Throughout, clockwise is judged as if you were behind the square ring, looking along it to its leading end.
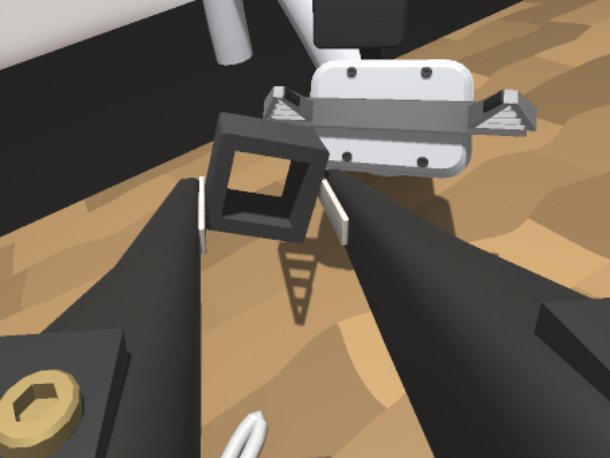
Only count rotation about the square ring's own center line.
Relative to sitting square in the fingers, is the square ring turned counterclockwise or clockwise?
Clockwise
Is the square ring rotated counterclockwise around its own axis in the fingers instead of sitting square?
No
